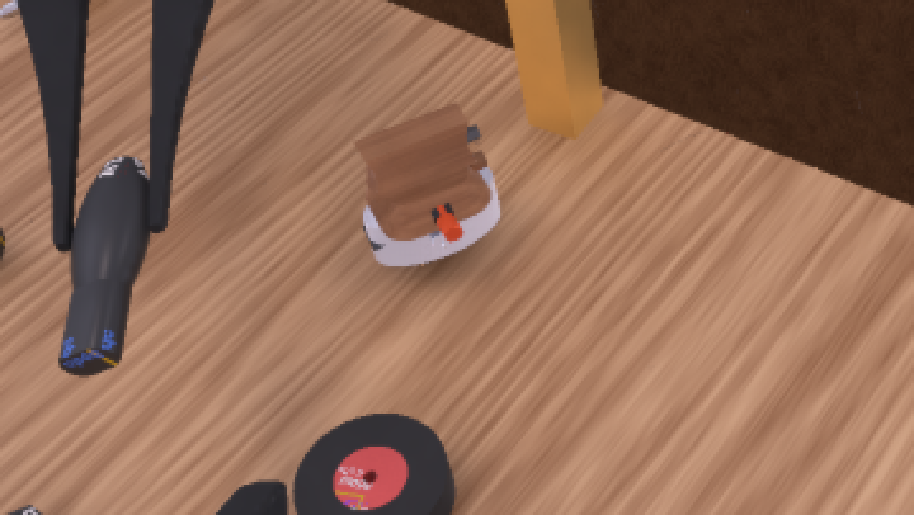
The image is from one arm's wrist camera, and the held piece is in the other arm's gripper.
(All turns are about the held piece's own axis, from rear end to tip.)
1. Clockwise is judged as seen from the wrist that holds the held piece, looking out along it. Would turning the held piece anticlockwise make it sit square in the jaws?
yes

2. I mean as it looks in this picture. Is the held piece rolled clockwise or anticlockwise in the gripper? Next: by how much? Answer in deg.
anticlockwise, 24°
